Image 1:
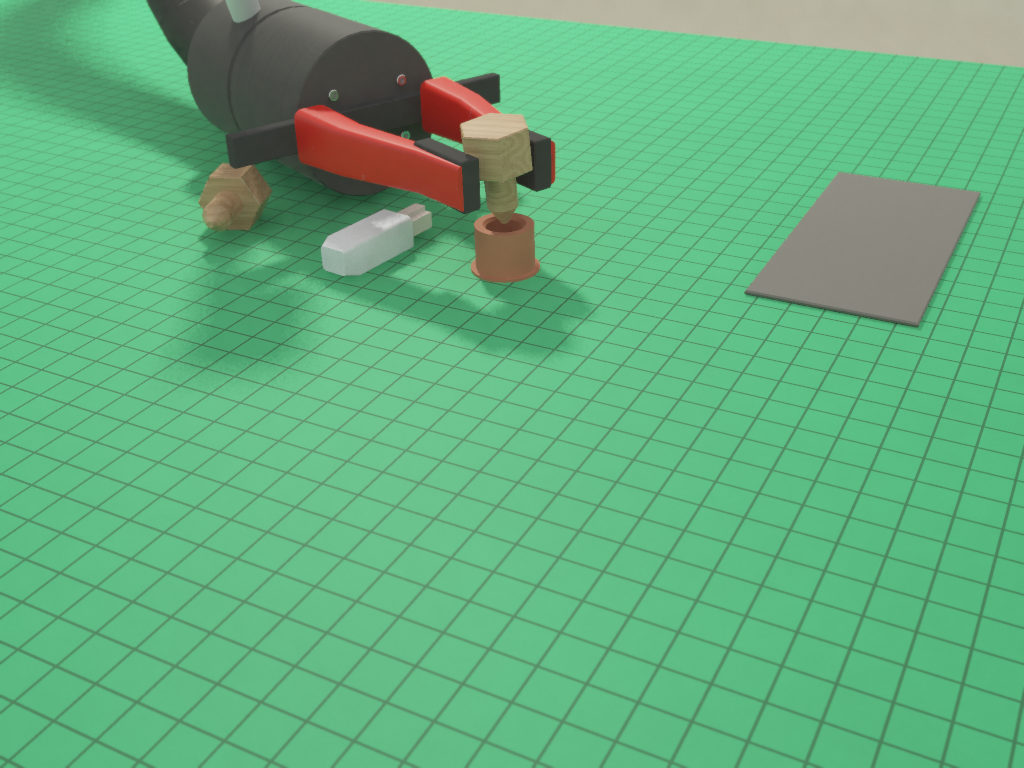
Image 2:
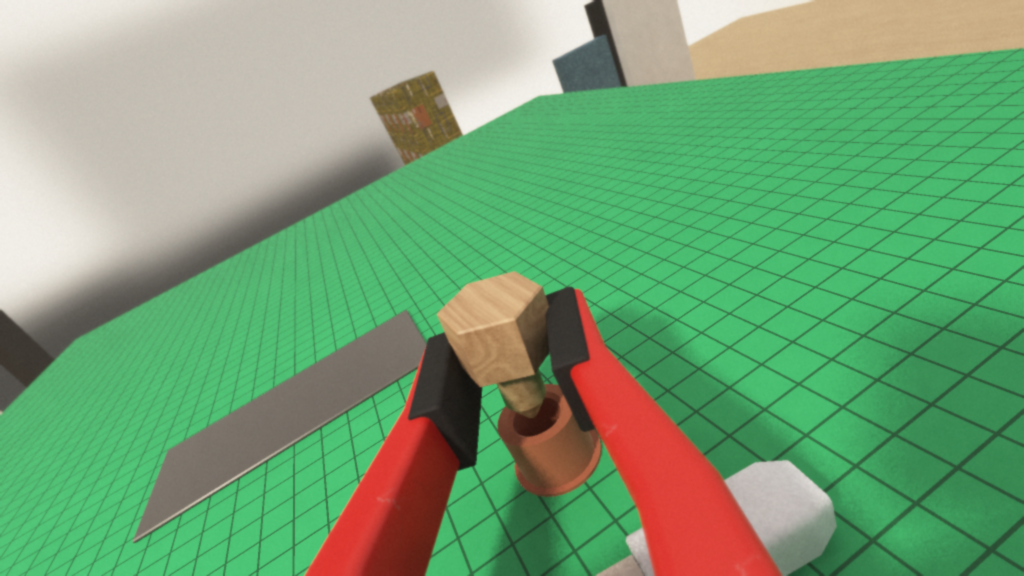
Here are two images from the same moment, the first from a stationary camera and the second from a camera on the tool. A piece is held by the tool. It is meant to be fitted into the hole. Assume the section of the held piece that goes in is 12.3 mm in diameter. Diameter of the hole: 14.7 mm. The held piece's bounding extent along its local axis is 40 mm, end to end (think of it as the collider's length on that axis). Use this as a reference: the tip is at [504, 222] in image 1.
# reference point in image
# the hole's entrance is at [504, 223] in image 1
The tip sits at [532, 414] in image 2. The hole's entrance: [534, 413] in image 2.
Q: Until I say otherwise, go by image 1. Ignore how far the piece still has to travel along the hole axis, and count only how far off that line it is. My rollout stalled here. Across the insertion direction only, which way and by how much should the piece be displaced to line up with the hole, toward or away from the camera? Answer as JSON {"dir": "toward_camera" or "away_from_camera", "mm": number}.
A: {"dir": "toward_camera", "mm": 0.8}
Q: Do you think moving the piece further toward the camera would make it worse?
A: No
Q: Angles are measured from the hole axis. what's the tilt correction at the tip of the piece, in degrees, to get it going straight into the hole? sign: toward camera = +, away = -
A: +4°
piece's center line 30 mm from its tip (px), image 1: [496, 150]
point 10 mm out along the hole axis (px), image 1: [503, 199]
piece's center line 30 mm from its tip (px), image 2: [500, 330]
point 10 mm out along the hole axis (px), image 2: [521, 388]
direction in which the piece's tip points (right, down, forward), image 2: [0.30, 0.84, 0.46]
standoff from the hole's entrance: 0.3 mm
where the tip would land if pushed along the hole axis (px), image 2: [532, 415]
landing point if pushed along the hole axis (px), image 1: [504, 222]
